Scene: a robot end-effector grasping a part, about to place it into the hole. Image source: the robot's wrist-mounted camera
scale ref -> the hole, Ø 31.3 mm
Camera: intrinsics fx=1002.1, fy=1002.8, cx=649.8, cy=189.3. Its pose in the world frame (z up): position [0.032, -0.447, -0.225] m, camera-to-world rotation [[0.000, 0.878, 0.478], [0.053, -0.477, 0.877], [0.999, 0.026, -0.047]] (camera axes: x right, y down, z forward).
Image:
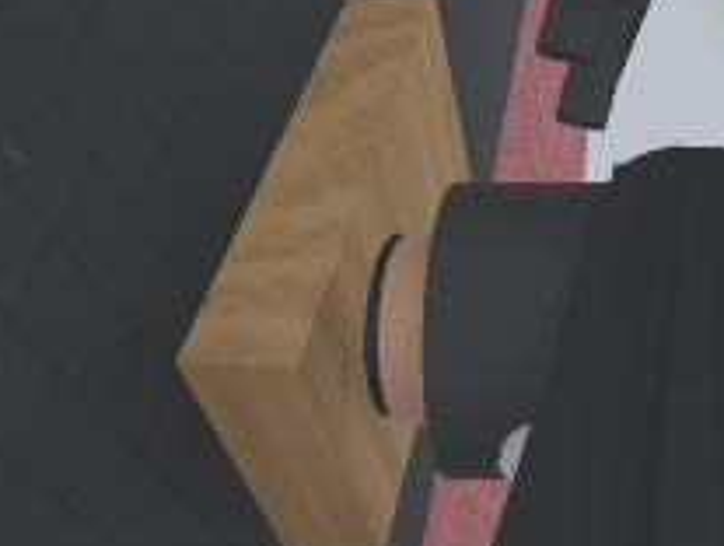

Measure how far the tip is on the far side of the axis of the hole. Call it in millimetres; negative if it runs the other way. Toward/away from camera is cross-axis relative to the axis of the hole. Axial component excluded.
-33.9

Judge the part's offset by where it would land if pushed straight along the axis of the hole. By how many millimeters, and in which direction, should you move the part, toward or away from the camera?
33.9 mm away from the camera

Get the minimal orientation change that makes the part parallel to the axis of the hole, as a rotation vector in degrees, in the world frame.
[2, 1, 0]

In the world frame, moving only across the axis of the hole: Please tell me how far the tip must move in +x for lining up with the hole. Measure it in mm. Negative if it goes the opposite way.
19.8

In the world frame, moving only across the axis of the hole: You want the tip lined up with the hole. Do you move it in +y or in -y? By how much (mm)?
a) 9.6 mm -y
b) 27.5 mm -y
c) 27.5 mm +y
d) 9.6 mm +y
c

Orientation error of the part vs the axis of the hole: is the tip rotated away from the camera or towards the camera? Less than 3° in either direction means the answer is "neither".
neither

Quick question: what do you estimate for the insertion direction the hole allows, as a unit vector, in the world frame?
[0.00, 0.00, -1.00]

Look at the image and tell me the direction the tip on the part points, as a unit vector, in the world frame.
[0.01, -0.04, -1.00]

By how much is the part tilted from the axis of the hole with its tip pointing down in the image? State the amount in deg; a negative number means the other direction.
2

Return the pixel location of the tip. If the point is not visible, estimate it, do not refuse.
(403, 327)

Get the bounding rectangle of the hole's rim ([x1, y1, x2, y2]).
[365, 236, 418, 412]

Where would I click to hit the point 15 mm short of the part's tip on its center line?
(507, 328)

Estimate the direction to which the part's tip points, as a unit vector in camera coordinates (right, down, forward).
[-1.00, 0.00, 0.02]

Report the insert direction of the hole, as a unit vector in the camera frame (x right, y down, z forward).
[-1.00, -0.03, 0.05]

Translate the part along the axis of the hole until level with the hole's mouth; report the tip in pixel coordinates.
(325, 325)

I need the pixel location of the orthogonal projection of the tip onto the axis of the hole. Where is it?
(458, 325)

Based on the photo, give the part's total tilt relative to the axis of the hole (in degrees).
2
